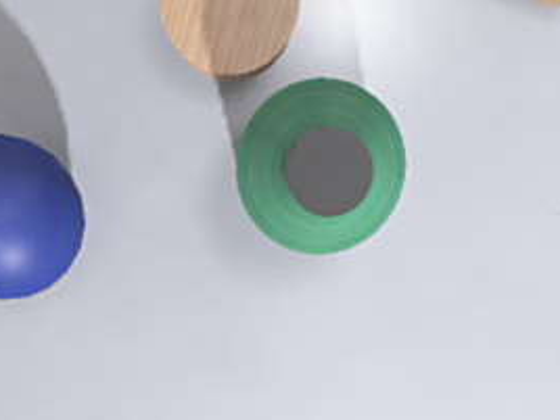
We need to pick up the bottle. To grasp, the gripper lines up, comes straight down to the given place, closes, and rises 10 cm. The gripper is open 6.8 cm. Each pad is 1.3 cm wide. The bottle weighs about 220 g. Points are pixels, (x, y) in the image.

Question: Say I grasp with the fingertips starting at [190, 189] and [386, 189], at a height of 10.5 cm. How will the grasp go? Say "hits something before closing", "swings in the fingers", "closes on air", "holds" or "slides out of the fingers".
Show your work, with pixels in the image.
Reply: Way in: clear.
The fingers overlap it by 2.0 cm from their tips.
Width at the pads: 2.9 cm
Once gripped, the pads press on it about 5° from head-on.
Weight: about 220 g
Center of mass: [313, 165], 0.6 cm horizontally from the middle of where it's gripped
The pads can hold that.
Answer: holds
